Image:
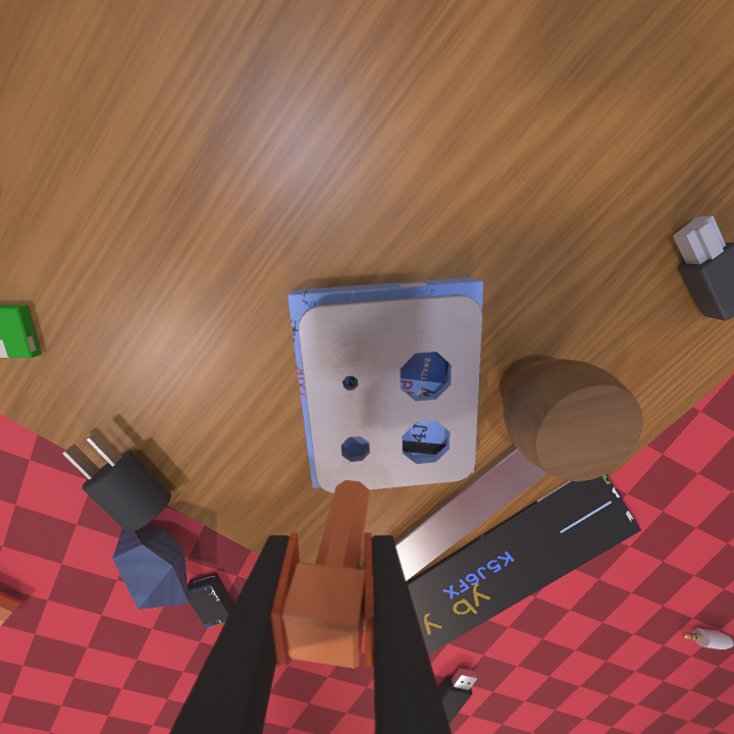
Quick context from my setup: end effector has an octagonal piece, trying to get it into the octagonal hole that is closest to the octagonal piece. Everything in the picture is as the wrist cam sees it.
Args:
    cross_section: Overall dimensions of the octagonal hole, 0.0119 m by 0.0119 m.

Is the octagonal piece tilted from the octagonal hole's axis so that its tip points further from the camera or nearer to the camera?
nearer

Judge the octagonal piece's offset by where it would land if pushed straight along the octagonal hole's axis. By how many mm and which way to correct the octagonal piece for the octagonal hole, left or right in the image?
2 mm right

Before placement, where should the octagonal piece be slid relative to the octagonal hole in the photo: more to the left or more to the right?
It should be slid more to the right.

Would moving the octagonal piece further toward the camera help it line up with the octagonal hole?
No

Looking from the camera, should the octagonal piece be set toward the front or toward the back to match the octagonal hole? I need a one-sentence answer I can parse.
It should be set toward the back.

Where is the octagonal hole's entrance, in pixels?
(355,449)

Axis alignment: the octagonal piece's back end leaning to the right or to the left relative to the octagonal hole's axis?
left

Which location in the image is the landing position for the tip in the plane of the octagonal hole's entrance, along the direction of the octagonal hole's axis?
(348,439)

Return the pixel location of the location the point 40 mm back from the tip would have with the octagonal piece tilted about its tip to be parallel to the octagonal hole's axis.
(361,608)

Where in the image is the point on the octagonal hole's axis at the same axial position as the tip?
(361,505)

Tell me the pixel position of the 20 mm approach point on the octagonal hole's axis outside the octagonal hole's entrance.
(358,478)
